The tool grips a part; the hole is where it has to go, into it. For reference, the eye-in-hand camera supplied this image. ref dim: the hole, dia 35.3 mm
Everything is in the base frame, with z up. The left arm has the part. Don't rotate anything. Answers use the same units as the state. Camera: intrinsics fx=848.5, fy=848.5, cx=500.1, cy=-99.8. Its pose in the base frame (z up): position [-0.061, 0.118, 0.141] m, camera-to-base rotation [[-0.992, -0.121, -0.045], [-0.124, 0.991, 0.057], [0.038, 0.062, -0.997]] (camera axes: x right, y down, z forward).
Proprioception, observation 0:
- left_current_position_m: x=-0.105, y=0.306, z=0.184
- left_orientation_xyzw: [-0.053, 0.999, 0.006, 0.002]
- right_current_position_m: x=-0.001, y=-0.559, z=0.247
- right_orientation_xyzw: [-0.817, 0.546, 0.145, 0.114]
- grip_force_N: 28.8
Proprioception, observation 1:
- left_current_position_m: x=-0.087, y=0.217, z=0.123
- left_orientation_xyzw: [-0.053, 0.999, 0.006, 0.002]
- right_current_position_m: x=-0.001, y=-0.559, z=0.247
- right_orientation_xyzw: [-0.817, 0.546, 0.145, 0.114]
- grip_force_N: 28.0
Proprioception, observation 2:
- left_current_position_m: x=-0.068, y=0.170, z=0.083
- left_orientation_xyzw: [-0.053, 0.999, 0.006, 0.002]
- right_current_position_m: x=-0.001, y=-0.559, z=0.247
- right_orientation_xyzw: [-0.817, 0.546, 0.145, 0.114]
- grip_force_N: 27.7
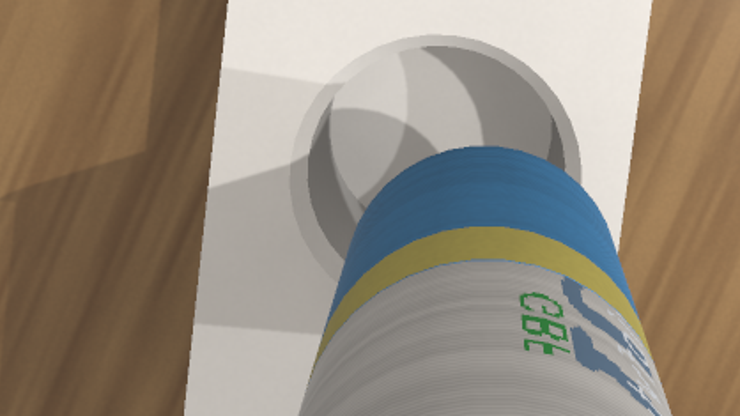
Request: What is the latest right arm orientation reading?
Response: [-0.817, 0.546, 0.145, 0.114]
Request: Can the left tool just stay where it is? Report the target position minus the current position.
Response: x=0.000, y=0.000, z=0.000
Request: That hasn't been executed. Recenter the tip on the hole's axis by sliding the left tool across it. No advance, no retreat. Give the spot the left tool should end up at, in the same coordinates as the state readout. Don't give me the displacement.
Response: x=-0.061, y=0.163, z=0.083
